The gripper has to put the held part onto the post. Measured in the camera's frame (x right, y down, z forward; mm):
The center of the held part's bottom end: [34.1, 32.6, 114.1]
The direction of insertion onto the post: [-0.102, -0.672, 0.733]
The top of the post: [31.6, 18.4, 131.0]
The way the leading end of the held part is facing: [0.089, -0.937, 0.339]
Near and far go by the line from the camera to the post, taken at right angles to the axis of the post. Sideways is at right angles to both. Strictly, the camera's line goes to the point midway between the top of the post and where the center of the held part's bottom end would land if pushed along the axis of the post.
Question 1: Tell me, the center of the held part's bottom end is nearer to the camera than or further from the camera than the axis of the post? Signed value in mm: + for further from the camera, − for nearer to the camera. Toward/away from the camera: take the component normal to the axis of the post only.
-0.8
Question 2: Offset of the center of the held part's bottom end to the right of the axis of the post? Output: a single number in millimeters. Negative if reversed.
0.6
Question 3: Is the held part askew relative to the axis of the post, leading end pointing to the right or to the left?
Right
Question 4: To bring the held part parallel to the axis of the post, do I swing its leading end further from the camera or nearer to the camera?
Further
